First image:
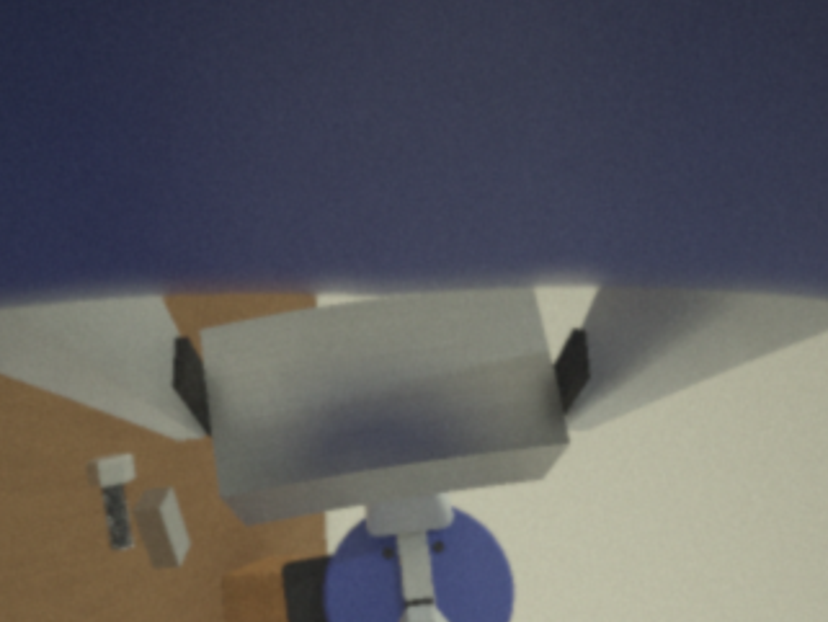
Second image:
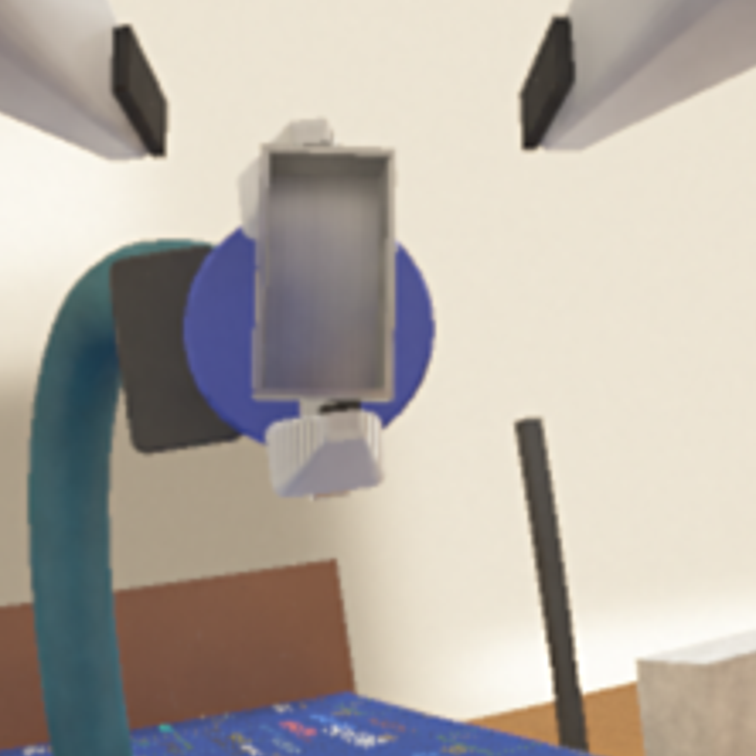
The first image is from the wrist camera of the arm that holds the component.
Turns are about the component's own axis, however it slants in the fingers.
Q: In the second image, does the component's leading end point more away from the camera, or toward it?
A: Toward

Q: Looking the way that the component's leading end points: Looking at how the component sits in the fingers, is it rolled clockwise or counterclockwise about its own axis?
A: Counterclockwise
